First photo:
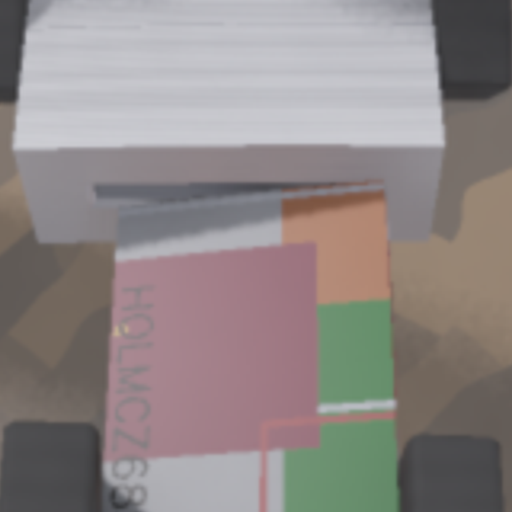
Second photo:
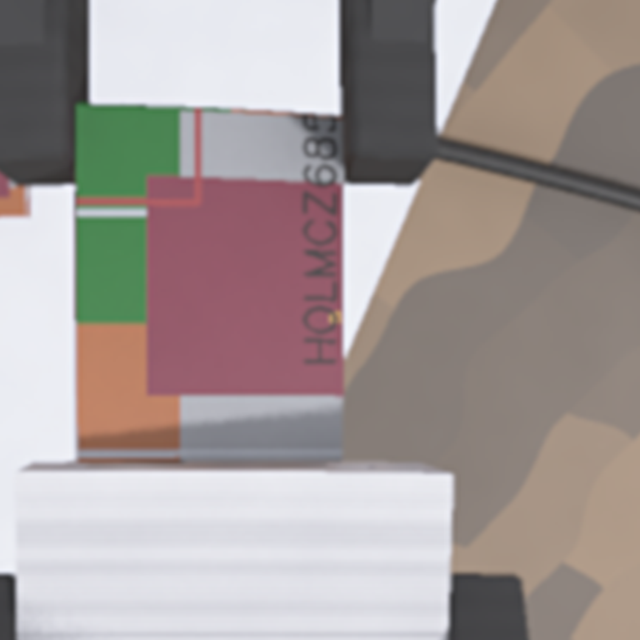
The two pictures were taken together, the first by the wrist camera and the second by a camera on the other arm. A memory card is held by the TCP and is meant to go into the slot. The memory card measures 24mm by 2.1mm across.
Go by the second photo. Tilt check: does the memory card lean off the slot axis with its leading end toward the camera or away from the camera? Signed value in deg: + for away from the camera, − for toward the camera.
0
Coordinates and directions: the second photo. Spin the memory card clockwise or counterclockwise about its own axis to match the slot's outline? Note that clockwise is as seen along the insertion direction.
clockwise
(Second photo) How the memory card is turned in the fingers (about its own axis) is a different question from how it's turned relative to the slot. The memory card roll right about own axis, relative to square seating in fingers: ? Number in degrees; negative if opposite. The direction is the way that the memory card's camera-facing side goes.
+14
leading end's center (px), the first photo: (251, 198)
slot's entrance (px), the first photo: (230, 195)
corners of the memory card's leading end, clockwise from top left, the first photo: (118, 205), (383, 178), (386, 192), (124, 218)
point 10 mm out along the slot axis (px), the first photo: (229, 290)
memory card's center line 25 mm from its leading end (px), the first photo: (249, 452)
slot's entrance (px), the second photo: (231, 465)
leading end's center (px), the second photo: (210, 461)
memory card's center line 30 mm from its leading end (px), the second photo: (210, 130)
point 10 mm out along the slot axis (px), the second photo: (231, 354)
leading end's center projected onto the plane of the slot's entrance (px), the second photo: (210, 465)
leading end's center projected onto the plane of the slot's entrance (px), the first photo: (251, 194)
